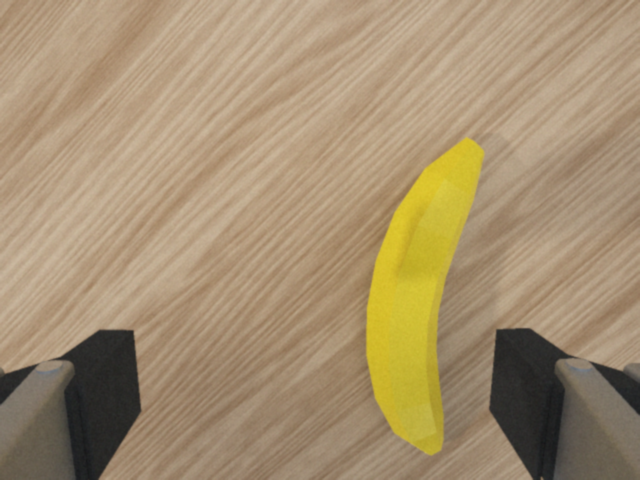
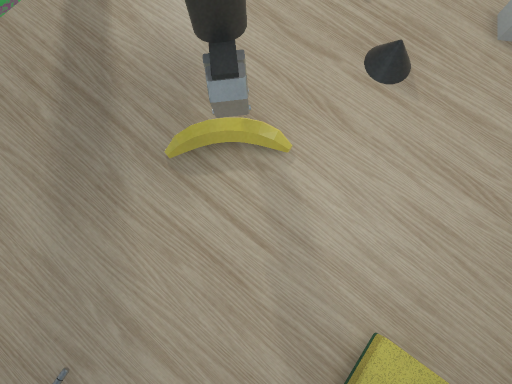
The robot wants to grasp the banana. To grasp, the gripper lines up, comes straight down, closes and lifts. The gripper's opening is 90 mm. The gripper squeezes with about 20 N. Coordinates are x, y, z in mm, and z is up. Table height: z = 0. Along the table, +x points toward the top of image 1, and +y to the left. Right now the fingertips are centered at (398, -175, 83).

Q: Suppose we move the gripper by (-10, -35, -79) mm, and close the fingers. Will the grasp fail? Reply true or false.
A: false

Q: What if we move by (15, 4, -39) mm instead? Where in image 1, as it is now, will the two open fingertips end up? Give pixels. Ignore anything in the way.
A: (166, 269) and (440, 269)

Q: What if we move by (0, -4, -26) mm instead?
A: (183, 329) and (475, 328)

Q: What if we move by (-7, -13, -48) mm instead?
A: (224, 323) and (476, 322)

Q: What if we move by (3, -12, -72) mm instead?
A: (234, 274) and (457, 274)

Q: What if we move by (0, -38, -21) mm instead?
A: (291, 336) and (591, 334)

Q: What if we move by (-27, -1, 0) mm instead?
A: (151, 463) and (488, 461)

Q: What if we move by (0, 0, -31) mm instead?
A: (174, 322) and (456, 321)
